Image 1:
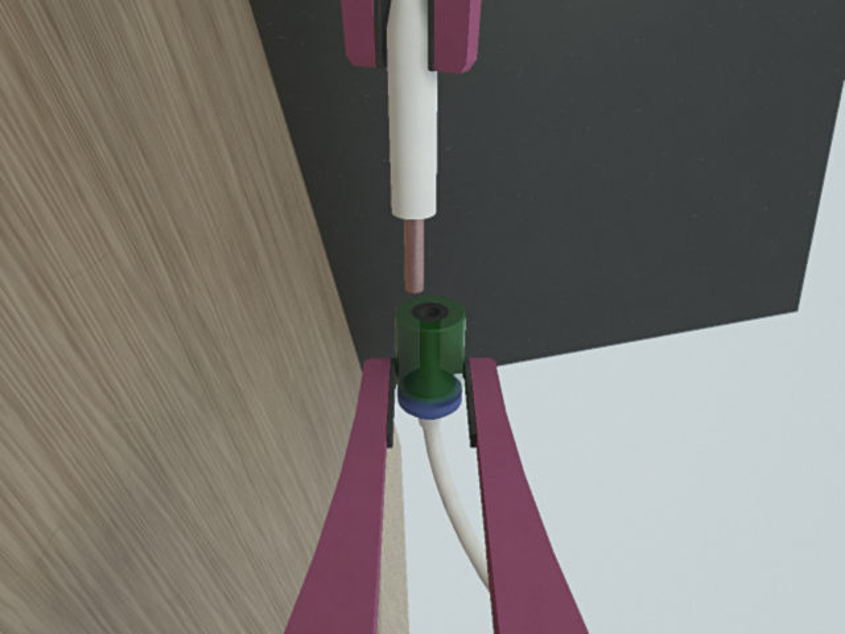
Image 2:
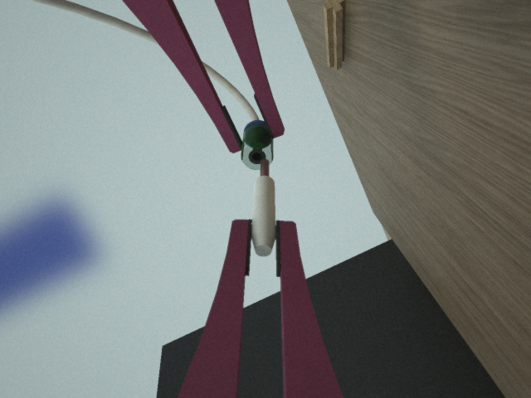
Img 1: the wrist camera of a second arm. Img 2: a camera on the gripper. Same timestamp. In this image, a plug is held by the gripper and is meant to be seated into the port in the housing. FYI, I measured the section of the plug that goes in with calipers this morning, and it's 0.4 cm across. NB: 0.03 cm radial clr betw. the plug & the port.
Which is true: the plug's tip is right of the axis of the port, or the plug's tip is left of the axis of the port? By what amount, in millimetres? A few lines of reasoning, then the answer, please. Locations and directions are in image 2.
Tip at (264, 161), port at (257, 156)
Gap along the axis ≈ 4.3 mm
Pushed straight in, it lands at (264, 156)
Its miss has a component of 7.8 px right
Scale that way ≈ 2.12 px/mm
Offset = 7.8 / 2.12 = 3.7 mm
Answer: 3.7 mm right
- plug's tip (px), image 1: (414, 291)
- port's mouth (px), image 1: (430, 311)
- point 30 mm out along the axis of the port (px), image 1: (431, 176)
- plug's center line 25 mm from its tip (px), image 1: (413, 177)
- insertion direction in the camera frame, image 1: [0.00, 0.86, 0.51]
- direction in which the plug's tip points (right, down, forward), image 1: [0.00, 0.86, 0.51]
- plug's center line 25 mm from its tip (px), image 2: (264, 193)
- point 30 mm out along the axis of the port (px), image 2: (255, 194)
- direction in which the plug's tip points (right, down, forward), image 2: [0.01, -0.60, 0.80]
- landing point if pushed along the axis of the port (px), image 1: (414, 308)
